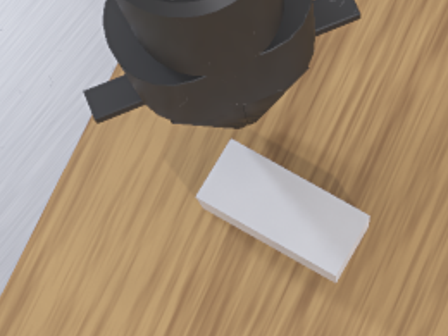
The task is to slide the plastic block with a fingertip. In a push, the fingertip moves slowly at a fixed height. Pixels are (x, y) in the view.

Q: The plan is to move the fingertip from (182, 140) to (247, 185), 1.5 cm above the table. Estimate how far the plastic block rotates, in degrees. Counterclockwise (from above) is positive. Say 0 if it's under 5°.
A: 0
